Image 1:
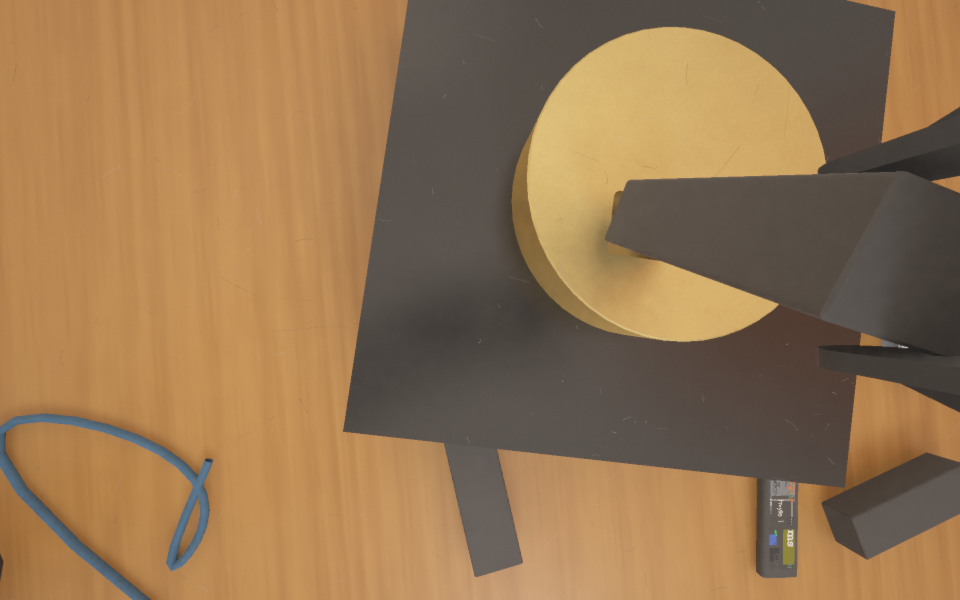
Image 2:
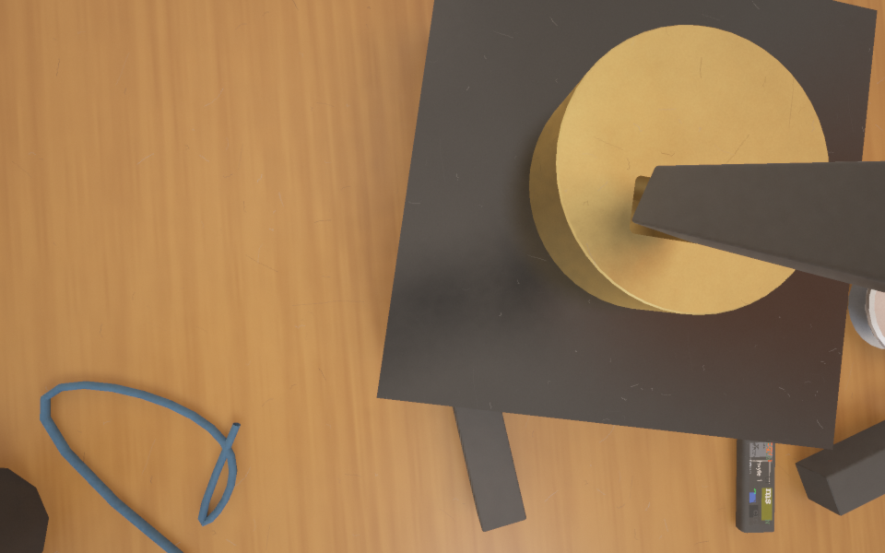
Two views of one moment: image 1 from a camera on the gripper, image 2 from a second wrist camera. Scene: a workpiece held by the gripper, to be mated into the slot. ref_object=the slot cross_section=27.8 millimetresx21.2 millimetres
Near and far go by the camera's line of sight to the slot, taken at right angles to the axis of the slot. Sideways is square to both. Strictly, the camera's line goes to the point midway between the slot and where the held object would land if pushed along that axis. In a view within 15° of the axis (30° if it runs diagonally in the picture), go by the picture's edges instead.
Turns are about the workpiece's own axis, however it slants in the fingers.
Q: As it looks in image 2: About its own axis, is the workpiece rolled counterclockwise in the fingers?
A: No
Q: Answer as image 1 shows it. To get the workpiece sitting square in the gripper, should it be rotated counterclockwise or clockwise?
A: Counterclockwise
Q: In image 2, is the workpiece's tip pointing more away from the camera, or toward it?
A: Away
